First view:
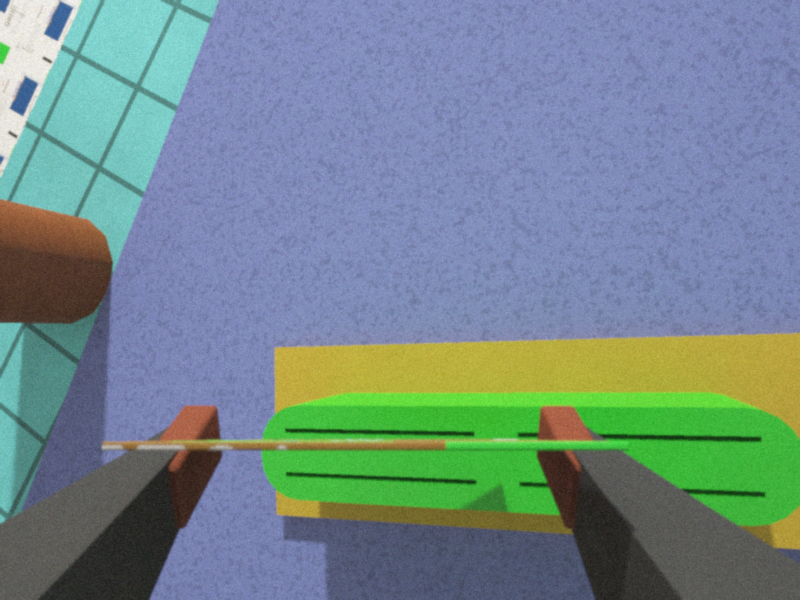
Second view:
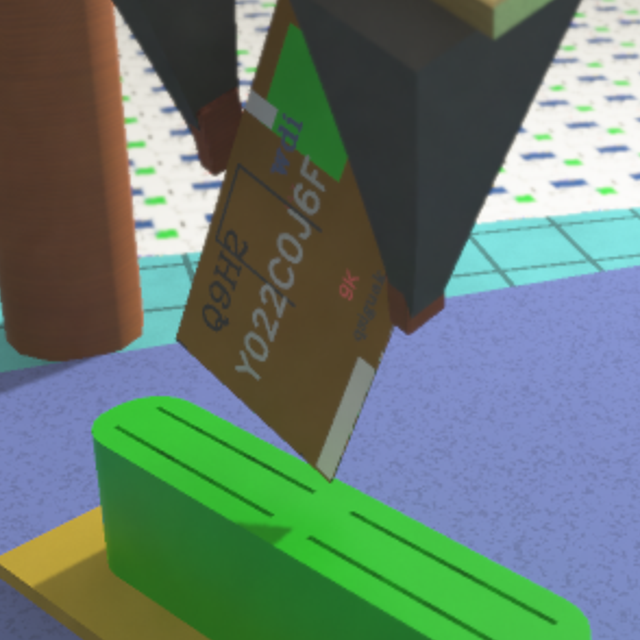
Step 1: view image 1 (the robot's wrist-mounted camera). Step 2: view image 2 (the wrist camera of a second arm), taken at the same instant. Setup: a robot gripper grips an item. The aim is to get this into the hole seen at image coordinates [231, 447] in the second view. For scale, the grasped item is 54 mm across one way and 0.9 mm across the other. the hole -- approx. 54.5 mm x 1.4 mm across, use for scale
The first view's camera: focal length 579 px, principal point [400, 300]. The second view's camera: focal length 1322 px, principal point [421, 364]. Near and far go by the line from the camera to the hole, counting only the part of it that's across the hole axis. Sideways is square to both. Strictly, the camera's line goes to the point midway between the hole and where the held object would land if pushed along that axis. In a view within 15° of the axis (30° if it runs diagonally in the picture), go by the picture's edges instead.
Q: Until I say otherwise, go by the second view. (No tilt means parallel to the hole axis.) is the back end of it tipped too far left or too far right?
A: right
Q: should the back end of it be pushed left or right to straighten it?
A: left
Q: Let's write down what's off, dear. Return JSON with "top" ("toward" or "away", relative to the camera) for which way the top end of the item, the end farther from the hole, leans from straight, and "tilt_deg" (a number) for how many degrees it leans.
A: {"top": "toward", "tilt_deg": 7}
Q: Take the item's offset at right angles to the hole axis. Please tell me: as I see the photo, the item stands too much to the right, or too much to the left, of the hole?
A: Too much to the right
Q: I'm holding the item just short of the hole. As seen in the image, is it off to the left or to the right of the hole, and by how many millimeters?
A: To the right, 4.7 mm
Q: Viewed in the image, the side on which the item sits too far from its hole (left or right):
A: Right
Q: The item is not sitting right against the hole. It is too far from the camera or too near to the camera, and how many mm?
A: Too near to the camera, by 5.7 mm.
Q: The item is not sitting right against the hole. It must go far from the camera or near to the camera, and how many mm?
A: Far from the camera, by 5.7 mm.
